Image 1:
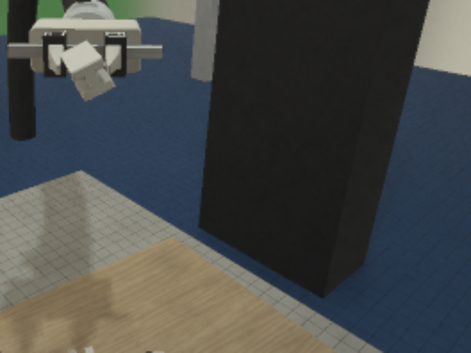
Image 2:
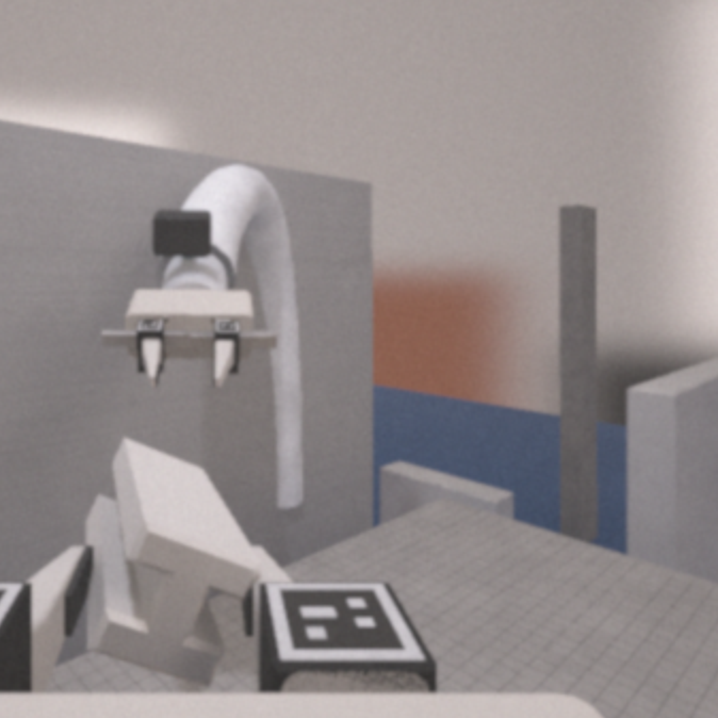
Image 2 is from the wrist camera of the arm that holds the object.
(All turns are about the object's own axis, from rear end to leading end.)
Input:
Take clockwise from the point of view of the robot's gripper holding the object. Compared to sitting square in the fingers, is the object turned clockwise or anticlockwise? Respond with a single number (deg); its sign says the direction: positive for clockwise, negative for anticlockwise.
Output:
24.6

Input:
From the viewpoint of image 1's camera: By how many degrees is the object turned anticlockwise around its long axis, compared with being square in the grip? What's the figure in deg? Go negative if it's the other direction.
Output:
24.6

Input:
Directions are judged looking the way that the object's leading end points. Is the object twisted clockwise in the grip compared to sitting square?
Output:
Yes

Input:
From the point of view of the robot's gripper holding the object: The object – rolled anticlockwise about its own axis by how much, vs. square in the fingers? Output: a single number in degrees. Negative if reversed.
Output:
-24.6
